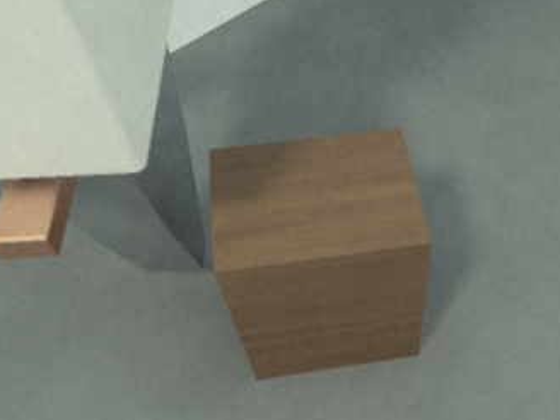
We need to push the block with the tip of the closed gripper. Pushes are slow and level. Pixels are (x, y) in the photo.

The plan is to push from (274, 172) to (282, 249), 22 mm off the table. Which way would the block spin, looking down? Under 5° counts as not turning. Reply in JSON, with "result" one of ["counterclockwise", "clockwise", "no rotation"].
{"result": "counterclockwise"}
